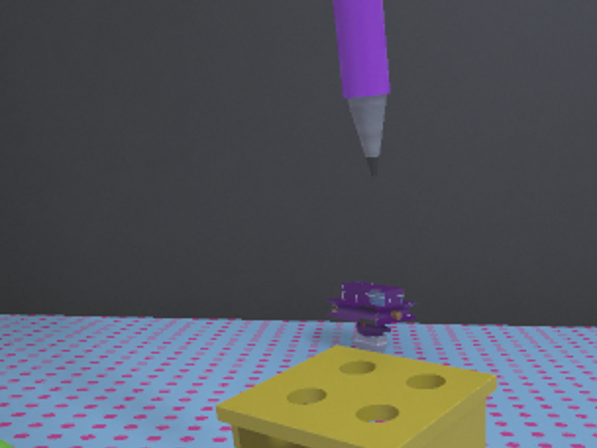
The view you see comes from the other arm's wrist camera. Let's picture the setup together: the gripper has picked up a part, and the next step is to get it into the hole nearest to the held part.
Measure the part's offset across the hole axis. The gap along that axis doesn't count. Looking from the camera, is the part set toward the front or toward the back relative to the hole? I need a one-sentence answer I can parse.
It is set toward the back.
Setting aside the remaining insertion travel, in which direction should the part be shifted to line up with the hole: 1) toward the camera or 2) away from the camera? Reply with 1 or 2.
1
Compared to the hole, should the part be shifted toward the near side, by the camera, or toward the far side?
Toward the near side, 2.1 mm.
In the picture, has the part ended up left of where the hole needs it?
No
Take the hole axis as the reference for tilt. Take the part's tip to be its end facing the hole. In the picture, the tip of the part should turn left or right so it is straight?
left
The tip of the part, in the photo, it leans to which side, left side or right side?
right
